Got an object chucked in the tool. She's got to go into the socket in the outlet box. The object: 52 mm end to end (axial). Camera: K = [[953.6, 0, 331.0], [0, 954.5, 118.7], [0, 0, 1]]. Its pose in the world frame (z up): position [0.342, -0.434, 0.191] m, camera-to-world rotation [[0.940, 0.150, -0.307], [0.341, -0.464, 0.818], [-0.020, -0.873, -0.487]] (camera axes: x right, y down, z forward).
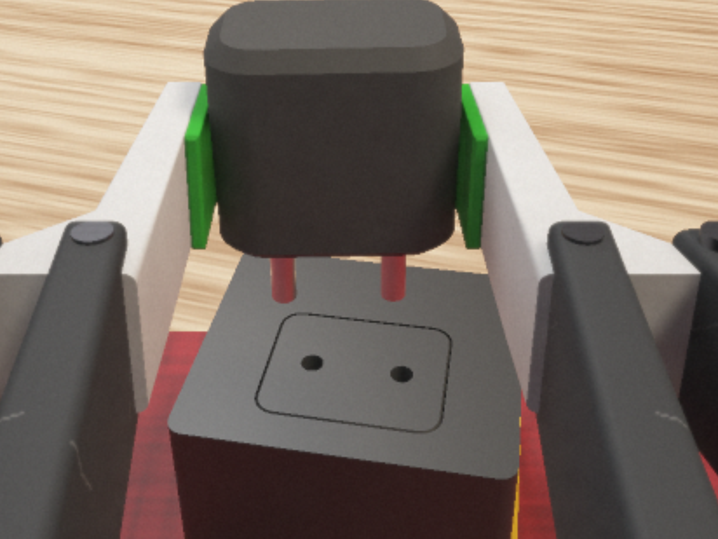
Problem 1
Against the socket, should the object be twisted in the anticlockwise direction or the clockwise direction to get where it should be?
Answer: clockwise
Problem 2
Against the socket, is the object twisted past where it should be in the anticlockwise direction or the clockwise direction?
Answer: anticlockwise
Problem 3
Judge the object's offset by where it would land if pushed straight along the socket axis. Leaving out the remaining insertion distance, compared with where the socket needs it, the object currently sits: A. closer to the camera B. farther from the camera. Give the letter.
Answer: A
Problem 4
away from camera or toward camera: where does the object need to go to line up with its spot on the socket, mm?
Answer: away from camera, 18.4 mm
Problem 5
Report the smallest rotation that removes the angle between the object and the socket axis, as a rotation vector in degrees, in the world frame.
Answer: [0, 0, 0]
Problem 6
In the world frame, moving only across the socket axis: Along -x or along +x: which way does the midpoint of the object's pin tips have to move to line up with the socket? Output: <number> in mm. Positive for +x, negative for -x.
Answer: -3.1
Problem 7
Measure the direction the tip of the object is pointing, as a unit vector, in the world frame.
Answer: [0.00, 0.00, -1.00]
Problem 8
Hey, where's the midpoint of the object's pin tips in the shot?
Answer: (338, 296)
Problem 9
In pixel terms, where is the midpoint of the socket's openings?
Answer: (356, 368)
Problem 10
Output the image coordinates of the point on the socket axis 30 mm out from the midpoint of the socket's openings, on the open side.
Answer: (355, 253)
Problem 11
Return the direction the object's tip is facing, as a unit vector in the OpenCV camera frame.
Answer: [0.02, 0.87, 0.49]
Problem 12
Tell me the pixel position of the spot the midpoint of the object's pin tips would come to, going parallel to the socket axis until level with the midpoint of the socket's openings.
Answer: (341, 436)
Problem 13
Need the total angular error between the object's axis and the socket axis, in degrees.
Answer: 0°
